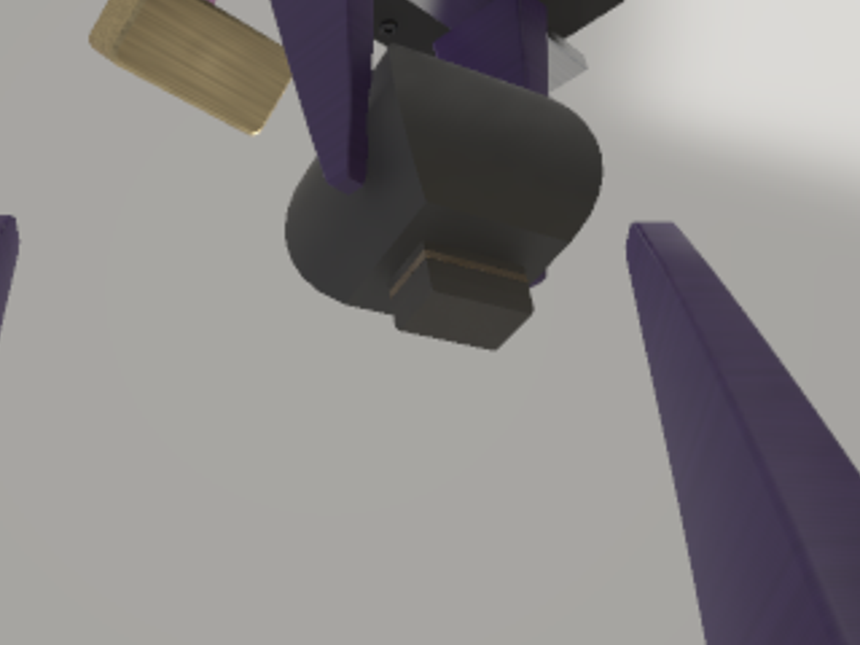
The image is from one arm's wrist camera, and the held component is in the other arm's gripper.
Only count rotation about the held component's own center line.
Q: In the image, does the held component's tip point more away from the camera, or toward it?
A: Toward
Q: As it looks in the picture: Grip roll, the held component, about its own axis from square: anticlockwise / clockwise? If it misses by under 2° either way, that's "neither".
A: Anticlockwise
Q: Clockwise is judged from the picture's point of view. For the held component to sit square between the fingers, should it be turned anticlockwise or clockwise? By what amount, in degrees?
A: 17° clockwise
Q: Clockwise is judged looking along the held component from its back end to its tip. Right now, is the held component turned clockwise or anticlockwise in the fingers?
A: Clockwise
